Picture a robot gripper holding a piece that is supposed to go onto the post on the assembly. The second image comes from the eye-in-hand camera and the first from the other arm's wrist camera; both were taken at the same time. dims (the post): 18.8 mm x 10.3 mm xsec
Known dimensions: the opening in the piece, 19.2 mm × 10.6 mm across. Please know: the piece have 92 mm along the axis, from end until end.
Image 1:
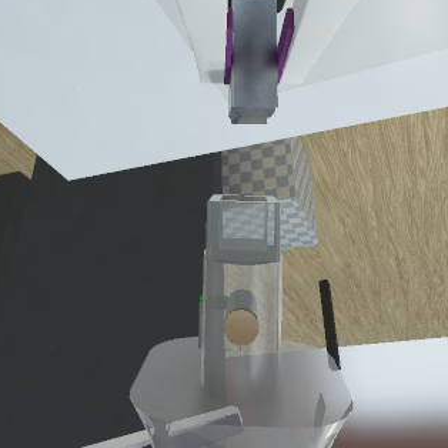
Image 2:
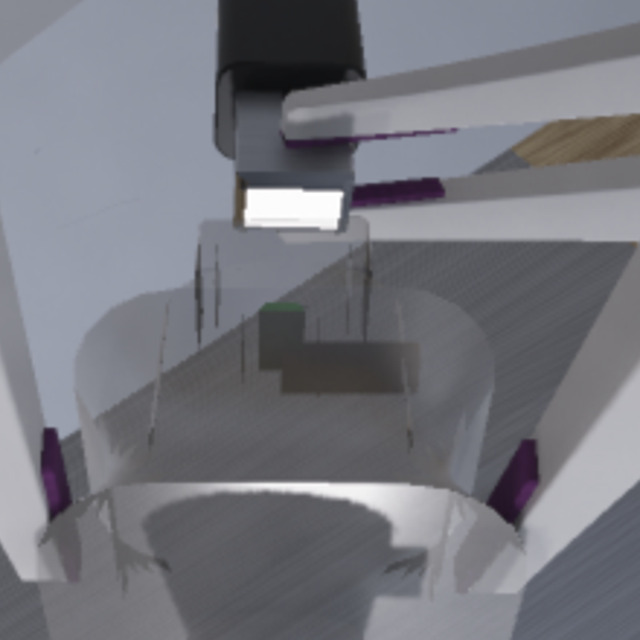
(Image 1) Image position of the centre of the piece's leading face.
(243, 198)
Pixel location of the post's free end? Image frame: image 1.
(251, 120)
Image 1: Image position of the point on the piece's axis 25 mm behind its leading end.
(241, 307)
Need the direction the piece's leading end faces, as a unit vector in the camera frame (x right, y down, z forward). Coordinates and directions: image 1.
[0.02, -1.00, 0.09]
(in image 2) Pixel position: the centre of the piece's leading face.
(282, 266)
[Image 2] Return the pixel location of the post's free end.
(292, 209)
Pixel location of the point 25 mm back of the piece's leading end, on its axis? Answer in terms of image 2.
(280, 371)
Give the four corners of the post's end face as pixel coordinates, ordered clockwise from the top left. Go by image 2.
(239, 182), (350, 184), (343, 235), (237, 232)
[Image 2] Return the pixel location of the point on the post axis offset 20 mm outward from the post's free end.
(295, 284)
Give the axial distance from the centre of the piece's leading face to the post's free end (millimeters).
18.1
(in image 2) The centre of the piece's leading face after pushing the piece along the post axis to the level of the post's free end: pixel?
(280, 198)
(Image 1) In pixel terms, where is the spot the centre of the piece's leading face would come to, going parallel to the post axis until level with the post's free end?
(243, 121)
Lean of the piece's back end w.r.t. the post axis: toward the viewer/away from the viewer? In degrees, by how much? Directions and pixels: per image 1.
2° away
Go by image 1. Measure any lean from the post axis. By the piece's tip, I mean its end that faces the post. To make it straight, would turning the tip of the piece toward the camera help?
No
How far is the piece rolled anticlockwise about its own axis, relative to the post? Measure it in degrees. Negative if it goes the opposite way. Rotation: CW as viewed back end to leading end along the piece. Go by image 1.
4
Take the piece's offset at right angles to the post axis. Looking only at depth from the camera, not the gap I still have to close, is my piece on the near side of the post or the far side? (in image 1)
It's on the far side.
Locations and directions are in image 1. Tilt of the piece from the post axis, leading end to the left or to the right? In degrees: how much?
1° right
